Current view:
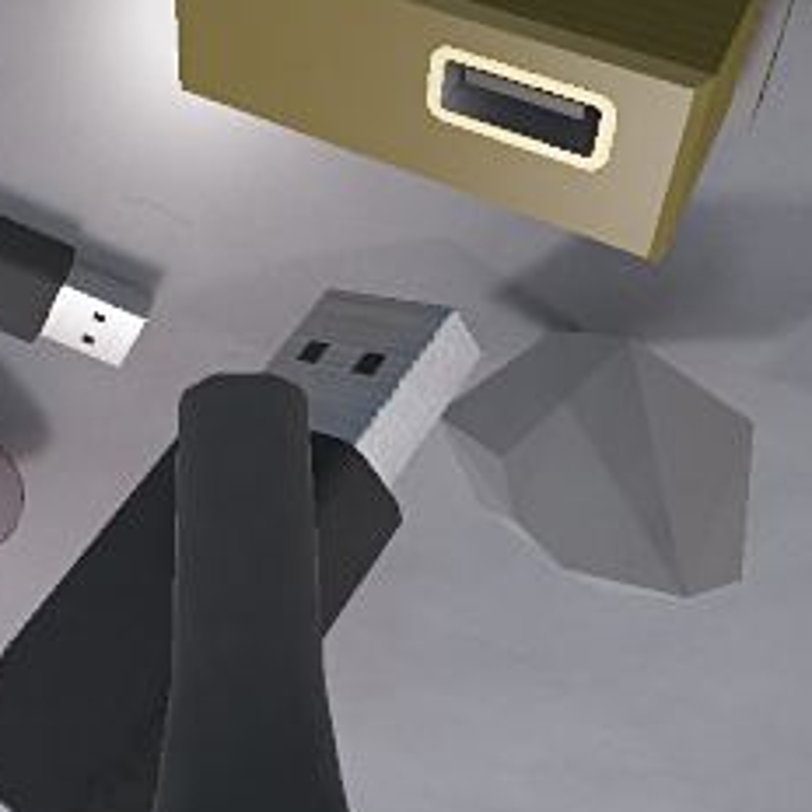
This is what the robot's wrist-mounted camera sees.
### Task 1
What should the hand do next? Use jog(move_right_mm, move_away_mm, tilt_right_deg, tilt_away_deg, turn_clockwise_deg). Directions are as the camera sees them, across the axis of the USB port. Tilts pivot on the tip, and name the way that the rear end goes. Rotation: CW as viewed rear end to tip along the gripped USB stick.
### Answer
jog(-1.0, -2.0, 4, -12, 31)
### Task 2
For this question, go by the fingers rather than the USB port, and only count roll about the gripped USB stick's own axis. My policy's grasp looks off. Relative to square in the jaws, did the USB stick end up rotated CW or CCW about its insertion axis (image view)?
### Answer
CCW
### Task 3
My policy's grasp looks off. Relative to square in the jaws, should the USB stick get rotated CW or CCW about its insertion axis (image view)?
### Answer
CW
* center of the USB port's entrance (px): (518, 107)
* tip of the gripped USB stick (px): (403, 318)
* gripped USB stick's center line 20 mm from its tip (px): (225, 557)
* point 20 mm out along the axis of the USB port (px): (412, 276)
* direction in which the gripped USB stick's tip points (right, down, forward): [0.59, -0.65, 0.47]
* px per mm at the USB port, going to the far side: 9.7
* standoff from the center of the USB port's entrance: 22 mm
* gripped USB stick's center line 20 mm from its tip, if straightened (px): (259, 552)
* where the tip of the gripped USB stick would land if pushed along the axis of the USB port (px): (518, 130)
